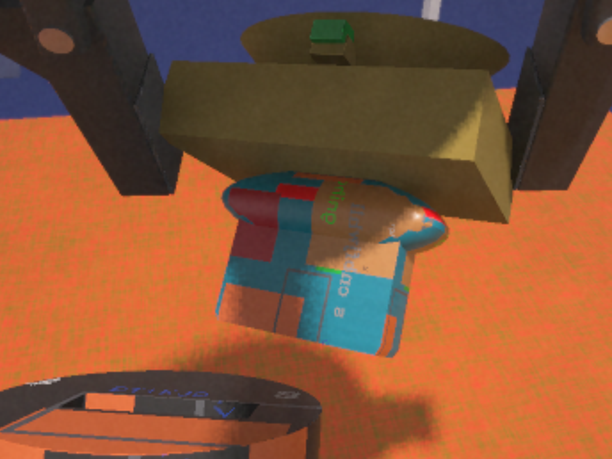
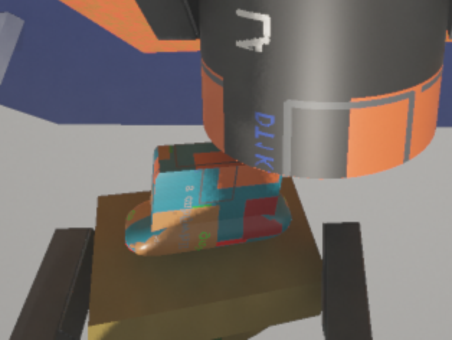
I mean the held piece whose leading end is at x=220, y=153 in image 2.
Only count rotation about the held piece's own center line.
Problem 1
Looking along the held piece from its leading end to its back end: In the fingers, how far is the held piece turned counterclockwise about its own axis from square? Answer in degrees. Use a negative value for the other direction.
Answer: 19.6
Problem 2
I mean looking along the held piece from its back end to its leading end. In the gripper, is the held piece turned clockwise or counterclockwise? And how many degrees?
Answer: clockwise, 19.6 deg
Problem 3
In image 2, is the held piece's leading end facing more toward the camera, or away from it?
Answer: toward
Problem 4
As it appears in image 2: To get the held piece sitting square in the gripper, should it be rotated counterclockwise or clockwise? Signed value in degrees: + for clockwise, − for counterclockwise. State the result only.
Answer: 19.6
